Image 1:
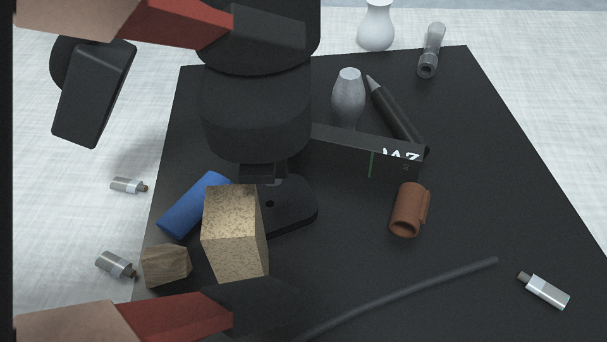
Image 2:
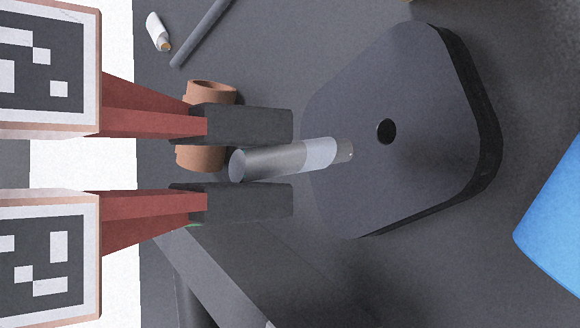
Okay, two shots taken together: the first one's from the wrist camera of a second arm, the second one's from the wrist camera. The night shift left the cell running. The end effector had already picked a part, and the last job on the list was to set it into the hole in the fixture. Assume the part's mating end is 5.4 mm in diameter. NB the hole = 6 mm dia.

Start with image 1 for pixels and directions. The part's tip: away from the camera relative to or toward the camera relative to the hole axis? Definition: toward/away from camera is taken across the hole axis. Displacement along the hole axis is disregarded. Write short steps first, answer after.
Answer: Image 1: tip at (272, 189), hole at (269, 203)
Image 2: tip at (346, 149), hole at (385, 131)
Let g be the gap along the axis, d the offset away from image 1's camera, and s the offset to the right in image 1
s ≈ 3.4 mm
In image 1 it looks 9.0 mm out along the axis: 0.6 g + 0.8 d - 0.01 s = 9.0
In image 2 it looks 8.4 mm out along the axis: 0.67 g - 0.2 d + 0.71 s = 8.4
Solving: g = 10.1 mm, d = 3.8 mm
So: Away
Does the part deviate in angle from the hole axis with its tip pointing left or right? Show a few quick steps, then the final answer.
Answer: Tip at (272, 189)
10 mm back along its center line: (274, 178)
If it were straight, that would be at (271, 179)
The difference has a component of 2.7 px right
At about 1.53 px/mm, that's 2.7 / 1.53 = 1.8 mm
Its tail end leans asin(1.8 / 10) = 10° that way, so its tip points left
So: Left
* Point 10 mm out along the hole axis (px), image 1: (268, 194)
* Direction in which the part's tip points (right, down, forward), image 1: [-0.13, 0.76, 0.64]
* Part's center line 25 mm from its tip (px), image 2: (244, 165)
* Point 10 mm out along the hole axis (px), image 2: (355, 129)
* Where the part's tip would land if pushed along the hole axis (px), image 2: (377, 150)
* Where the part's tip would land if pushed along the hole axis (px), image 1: (274, 198)
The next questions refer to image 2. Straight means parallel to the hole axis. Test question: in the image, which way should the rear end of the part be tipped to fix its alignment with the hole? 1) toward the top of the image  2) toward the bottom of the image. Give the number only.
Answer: 1
